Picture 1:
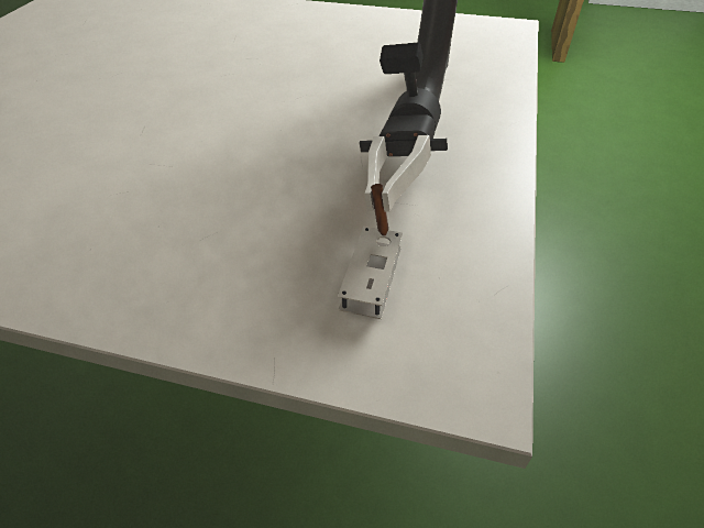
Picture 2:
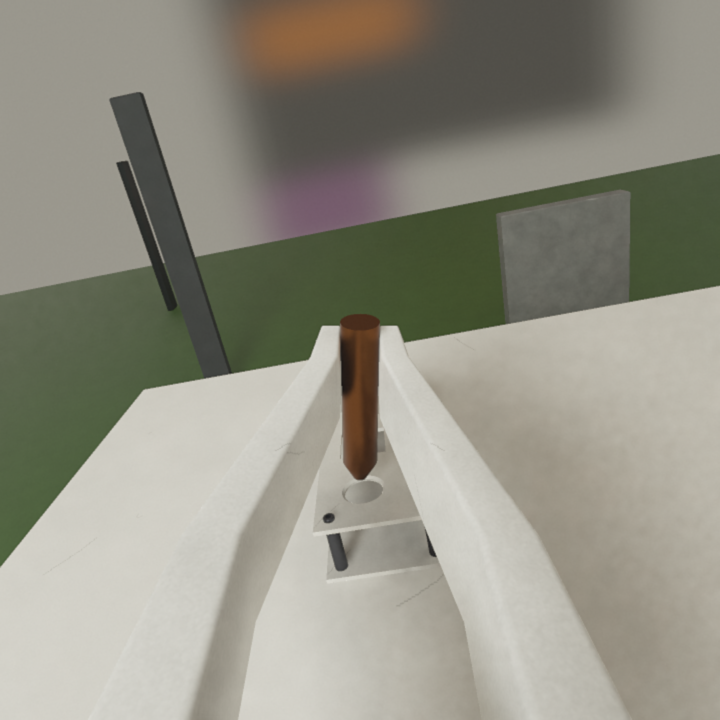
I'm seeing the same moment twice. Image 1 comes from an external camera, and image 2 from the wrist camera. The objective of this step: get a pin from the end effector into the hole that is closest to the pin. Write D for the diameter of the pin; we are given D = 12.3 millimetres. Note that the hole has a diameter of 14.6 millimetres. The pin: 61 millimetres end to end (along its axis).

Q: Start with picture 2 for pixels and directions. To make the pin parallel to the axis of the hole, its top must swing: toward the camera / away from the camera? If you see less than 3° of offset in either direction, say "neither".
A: away
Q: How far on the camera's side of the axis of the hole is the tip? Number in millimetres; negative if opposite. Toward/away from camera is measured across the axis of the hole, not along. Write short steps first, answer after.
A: Picture 2: tip at (360, 476), hole at (363, 489)
Picture 1: tip at (384, 234), hole at (383, 241)
Let g be the gap along the axis, d the offset away from picture 2's camera, and s the offset to the right in picture 2
s ≈ -0.1 mm
In picture 2 it looks 4.8 mm out along the axis: 0.8 g + 0.6 d = 4.8
In picture 1 it looks 7.5 mm out along the axis: 0.72 g - 0.7 d + 0.04 s = 7.5
Solving: g = 7.9 mm, d = -2.6 mm
=> 2.6
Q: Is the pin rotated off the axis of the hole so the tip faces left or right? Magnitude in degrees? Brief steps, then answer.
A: Tip at (360, 476)
50 mm back along its center line: (360, 354)
If it were straight, that would be at (331, 350)
The difference has a component of 26.9 px right
At about 3.12 px/mm, that's 26.9 / 3.12 = 8.6 mm
Its top leans asin(8.6 / 50) = 10° that way, so its tip points left
=> 10° left
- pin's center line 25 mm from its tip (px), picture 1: (381, 215)
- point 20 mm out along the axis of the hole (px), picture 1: (384, 228)
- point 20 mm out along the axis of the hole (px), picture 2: (353, 444)
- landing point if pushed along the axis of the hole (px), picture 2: (364, 493)
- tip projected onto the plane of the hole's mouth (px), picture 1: (383, 239)
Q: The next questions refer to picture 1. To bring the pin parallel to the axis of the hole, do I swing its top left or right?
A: right
